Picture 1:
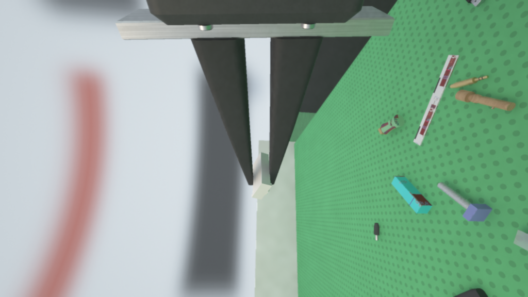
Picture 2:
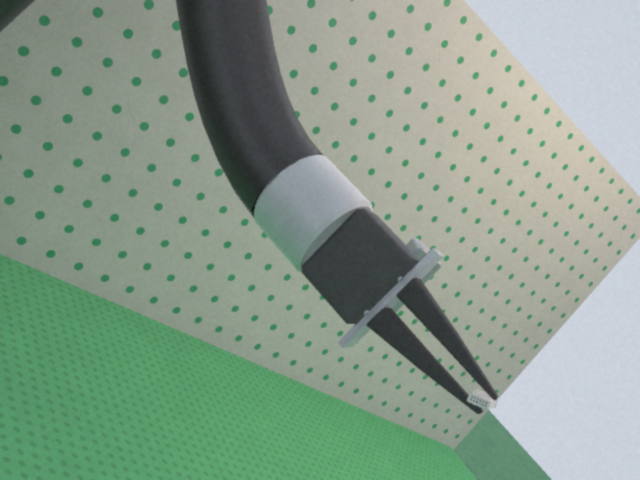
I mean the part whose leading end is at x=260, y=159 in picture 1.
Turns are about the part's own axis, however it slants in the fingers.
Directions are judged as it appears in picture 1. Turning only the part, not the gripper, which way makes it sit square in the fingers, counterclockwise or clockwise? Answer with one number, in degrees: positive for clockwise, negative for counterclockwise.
-25
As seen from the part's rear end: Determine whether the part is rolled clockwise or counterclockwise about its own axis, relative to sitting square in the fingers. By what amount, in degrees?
Clockwise, 25°
